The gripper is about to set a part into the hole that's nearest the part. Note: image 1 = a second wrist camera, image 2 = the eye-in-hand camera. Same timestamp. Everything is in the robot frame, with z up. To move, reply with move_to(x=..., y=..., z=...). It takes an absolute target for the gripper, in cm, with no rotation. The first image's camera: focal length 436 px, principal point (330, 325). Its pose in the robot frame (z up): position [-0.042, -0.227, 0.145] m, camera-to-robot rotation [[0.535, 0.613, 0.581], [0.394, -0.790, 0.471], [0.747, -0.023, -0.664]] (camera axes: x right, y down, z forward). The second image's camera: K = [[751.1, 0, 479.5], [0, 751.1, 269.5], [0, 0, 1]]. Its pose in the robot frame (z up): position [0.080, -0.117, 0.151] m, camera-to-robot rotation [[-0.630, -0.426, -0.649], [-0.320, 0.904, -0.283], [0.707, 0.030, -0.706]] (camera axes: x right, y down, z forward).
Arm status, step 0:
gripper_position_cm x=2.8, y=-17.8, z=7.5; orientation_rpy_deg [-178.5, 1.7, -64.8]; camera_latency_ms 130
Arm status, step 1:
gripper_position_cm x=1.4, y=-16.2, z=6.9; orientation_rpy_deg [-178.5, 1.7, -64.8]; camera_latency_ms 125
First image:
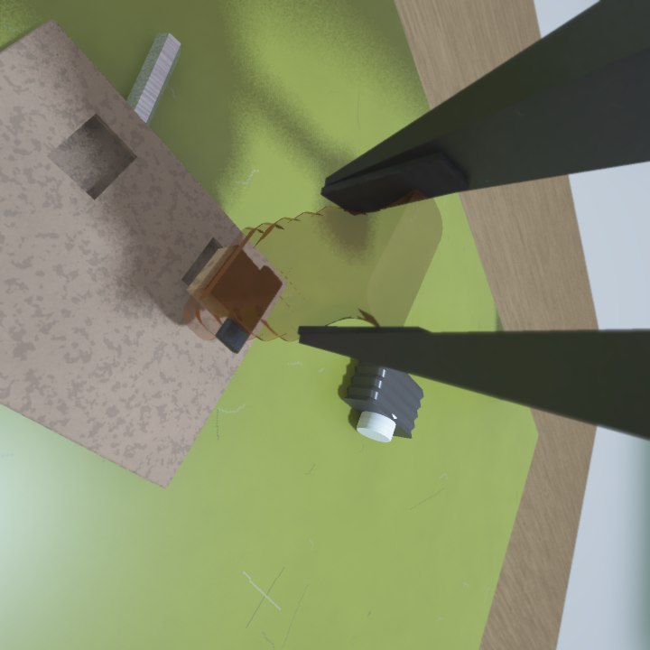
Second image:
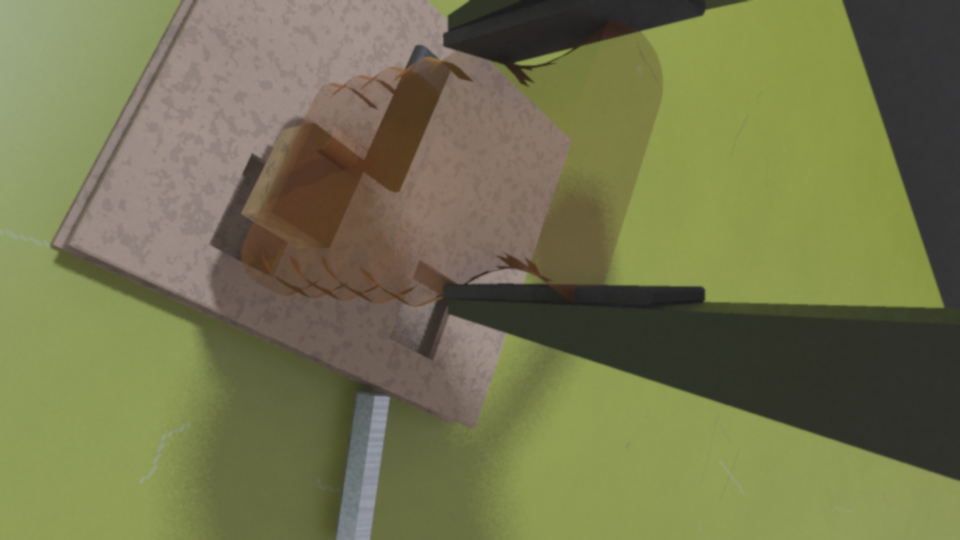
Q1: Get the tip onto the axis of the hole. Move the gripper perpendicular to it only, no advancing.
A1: move_to(x=1.4, y=-15.6, z=6.9)

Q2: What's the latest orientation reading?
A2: [-178.5, 1.7, -64.8]
